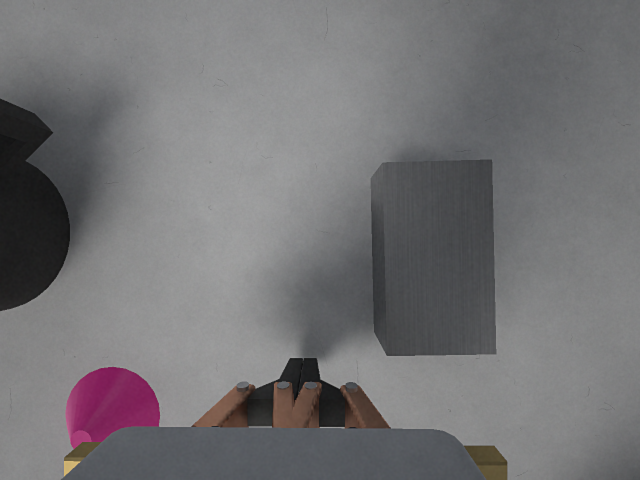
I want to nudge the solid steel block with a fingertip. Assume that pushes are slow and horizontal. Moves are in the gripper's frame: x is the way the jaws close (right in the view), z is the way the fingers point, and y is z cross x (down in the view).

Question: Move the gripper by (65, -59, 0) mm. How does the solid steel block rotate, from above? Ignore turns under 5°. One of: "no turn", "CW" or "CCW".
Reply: CCW

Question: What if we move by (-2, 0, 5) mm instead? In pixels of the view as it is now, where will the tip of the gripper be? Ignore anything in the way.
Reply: (299, 363)
